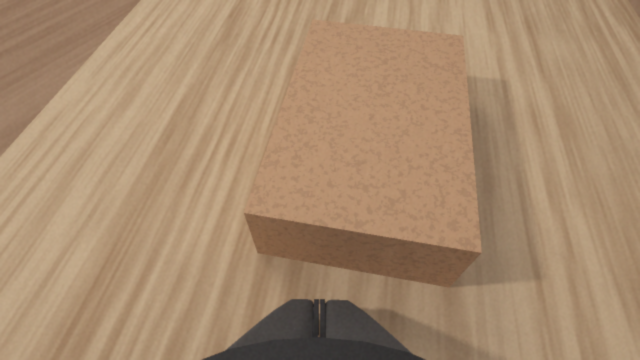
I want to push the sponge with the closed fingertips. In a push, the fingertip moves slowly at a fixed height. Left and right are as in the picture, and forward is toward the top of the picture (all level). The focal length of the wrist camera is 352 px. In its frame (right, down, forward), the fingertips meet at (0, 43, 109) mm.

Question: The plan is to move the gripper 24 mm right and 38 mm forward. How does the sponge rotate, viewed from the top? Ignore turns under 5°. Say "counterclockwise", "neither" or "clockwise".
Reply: counterclockwise
